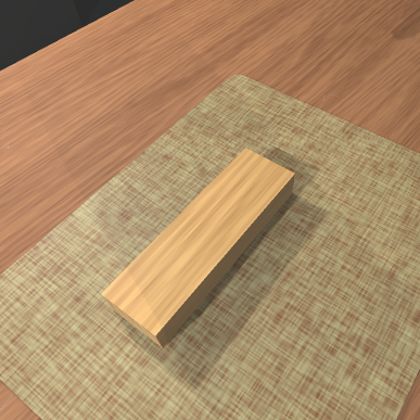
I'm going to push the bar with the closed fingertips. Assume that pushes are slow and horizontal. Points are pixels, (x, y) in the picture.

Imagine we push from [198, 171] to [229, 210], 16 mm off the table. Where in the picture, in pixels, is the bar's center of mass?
[208, 237]

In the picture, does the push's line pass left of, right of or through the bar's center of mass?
Right of it

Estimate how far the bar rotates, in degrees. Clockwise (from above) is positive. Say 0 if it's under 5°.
21
